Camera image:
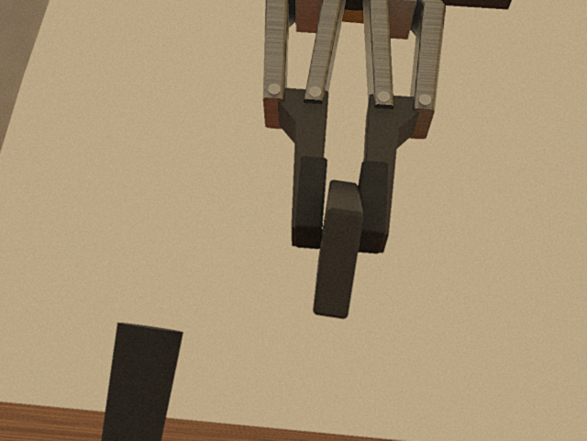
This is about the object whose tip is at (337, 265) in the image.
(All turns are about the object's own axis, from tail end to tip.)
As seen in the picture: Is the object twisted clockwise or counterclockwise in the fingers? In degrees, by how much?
Clockwise, 4°

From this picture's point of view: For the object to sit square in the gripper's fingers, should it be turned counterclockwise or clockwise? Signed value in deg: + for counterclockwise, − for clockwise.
4

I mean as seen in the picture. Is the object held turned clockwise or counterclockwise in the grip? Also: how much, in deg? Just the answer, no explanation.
Clockwise, 4°

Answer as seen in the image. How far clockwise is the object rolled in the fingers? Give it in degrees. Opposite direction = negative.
4
